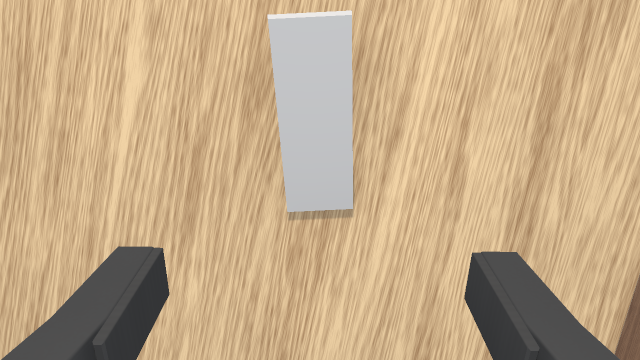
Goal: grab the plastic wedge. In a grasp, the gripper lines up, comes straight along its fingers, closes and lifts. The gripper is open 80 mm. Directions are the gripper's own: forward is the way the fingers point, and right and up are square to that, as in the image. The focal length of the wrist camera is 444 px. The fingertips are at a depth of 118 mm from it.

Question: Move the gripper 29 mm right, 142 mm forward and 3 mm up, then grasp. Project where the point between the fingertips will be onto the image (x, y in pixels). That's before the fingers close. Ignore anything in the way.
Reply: (371, 122)

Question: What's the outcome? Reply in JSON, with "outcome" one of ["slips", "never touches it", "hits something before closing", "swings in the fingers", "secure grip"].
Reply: {"outcome": "hits something before closing"}

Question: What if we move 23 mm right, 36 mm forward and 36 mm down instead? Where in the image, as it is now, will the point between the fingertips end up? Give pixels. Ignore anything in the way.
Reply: (378, 298)

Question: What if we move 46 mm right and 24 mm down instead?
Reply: (477, 346)

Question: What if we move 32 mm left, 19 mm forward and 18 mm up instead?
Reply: (206, 182)
